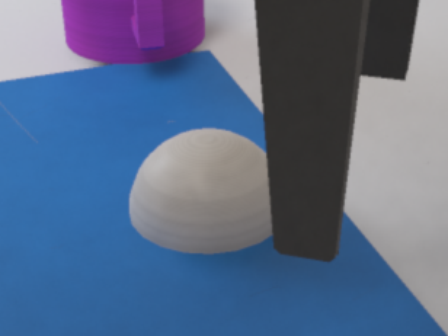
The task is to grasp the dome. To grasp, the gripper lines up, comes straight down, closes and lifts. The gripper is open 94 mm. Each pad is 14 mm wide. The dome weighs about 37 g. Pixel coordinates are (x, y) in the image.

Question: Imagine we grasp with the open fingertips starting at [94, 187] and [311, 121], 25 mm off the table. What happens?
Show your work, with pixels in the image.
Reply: Way in: clear.
The fingers overlap it by 6 mm from their tips.
They meet a corner or a slope.
That's too steep for friction to hold.
Answer: It slips out of the fingers as they lift.
